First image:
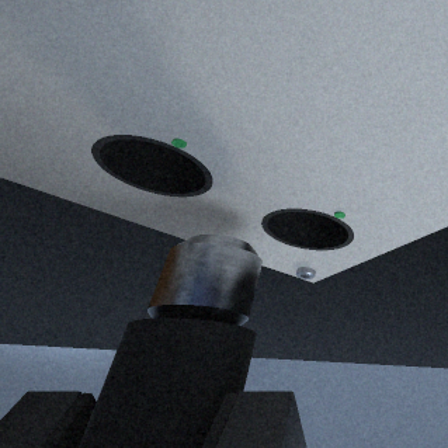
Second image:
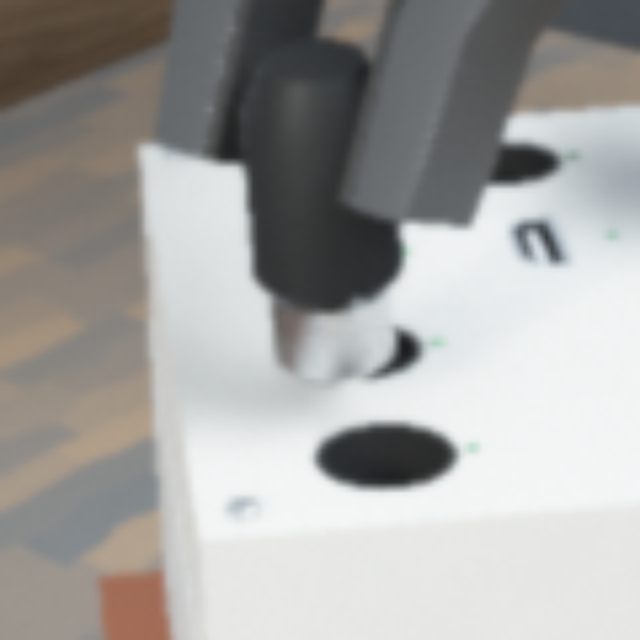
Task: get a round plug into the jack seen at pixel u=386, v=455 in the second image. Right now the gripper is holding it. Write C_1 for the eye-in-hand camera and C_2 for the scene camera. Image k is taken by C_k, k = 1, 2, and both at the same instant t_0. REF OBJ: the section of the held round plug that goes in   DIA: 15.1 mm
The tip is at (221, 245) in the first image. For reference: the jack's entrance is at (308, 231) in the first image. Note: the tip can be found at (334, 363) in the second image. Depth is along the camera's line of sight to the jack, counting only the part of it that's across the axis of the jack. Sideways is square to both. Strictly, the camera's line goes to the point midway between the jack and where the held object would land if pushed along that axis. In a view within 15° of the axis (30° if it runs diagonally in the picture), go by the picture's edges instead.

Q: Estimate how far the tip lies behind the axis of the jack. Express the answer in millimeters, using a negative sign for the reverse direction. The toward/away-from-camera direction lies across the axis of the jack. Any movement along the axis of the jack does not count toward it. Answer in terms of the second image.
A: 13
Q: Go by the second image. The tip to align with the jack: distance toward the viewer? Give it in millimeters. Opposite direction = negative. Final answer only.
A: 13
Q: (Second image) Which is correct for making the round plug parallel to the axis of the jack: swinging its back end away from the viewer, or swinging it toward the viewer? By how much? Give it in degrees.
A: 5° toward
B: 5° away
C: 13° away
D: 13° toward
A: B
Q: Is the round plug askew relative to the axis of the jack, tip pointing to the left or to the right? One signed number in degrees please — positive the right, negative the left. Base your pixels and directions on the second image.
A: 1
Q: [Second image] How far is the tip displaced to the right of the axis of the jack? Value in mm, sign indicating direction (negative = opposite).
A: -6
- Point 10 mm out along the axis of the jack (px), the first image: (295, 281)
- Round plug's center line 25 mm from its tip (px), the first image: (169, 413)
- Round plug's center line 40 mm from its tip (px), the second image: (315, 75)
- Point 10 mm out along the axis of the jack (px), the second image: (384, 383)
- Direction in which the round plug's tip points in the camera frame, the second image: [0.08, 0.84, 0.54]
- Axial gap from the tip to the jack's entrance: 6 mm
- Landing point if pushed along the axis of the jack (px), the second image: (336, 408)
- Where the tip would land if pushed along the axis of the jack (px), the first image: (233, 213)
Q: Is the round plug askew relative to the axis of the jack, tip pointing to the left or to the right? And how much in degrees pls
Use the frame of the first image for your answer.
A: Left, 4°
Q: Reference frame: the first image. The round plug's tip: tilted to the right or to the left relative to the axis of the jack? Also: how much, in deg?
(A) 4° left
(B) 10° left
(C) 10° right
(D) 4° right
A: A
